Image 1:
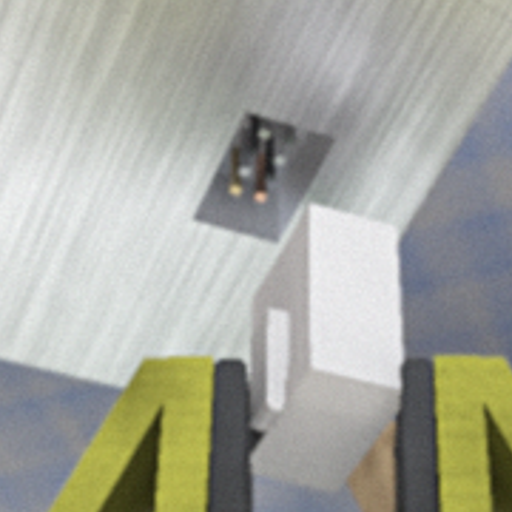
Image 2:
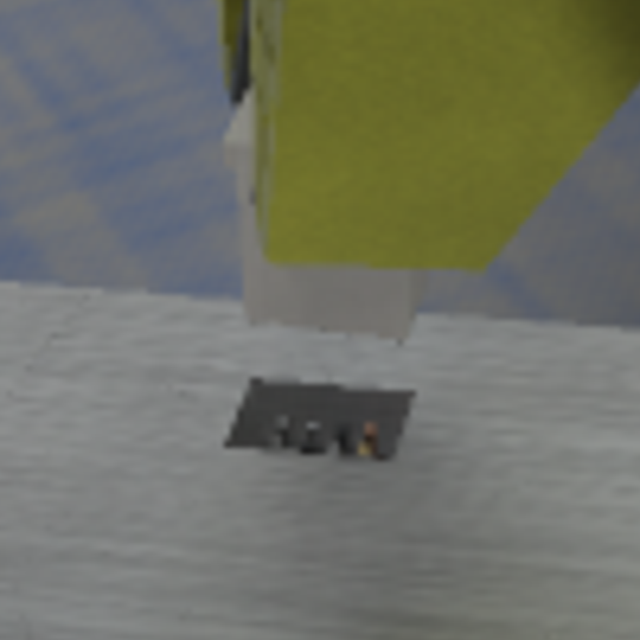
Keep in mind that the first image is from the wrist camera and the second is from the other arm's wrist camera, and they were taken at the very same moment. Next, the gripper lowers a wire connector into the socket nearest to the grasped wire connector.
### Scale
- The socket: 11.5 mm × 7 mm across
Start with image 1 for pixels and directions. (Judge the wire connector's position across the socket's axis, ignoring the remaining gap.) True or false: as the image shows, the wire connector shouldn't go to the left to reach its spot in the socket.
False
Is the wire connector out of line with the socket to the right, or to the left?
right
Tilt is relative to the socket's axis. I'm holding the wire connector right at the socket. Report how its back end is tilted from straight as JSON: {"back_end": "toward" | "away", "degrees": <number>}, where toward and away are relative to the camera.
{"back_end": "away", "degrees": 4}
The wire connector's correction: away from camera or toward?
Toward the camera.
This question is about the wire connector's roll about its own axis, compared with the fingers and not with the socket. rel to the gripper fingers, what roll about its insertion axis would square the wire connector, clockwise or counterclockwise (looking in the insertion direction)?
counterclockwise
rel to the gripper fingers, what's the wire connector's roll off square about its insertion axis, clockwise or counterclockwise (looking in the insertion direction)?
clockwise
